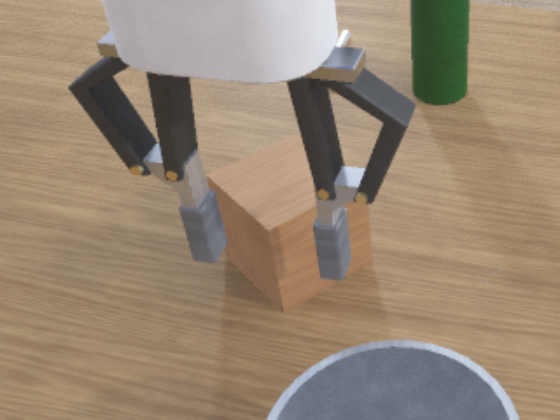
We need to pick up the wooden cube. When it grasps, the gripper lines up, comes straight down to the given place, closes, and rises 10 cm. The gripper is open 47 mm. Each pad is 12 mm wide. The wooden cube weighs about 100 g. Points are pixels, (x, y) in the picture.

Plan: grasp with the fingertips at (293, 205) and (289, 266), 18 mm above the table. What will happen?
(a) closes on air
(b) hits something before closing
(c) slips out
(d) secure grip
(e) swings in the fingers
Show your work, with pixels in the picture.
Way in: a finger hits the wooden cube at (298, 148).
Answer: b
